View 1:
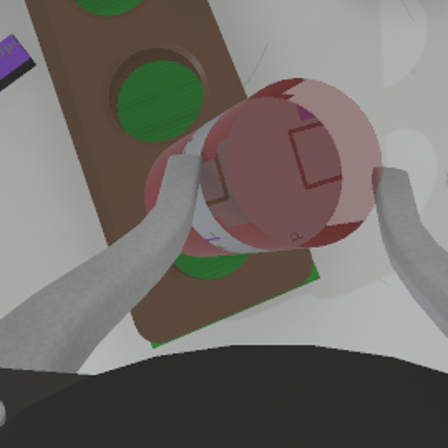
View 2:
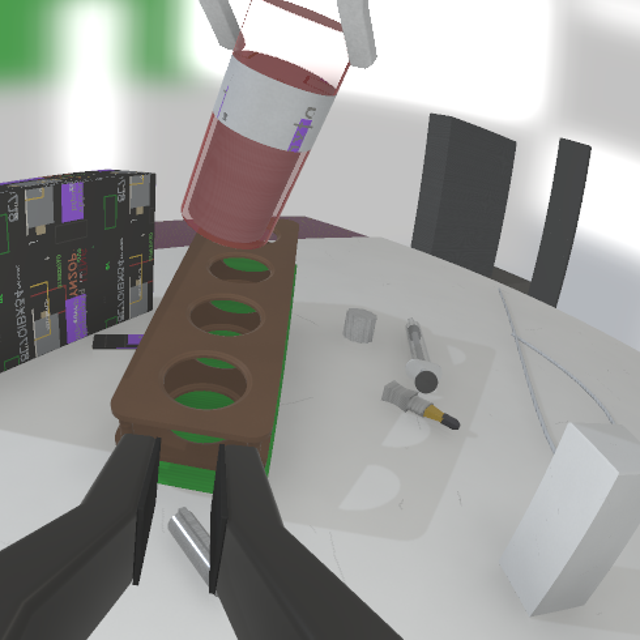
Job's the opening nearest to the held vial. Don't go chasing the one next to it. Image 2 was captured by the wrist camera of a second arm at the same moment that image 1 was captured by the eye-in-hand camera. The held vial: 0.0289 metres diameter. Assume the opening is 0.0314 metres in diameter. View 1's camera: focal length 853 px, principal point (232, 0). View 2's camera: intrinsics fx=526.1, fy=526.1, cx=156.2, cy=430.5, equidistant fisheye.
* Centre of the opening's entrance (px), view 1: (205, 227)
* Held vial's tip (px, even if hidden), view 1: (201, 196)
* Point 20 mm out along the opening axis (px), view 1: (202, 225)
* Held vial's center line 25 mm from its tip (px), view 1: (230, 186)
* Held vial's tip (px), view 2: (224, 223)
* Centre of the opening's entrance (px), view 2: (205, 378)
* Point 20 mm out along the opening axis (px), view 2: (206, 333)
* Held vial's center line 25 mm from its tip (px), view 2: (251, 155)
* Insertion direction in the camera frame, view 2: [0.03, 0.70, 0.71]
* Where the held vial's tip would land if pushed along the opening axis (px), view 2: (218, 373)
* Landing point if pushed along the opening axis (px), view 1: (213, 210)

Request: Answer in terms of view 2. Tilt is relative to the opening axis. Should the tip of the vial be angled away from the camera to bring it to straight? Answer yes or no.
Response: no

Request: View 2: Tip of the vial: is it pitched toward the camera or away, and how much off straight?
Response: Away, 9°

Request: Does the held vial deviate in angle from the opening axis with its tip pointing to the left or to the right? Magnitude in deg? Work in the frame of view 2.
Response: 16 deg left

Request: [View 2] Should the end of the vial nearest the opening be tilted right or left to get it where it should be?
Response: right

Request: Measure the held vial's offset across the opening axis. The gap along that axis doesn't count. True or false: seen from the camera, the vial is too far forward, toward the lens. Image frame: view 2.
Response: False
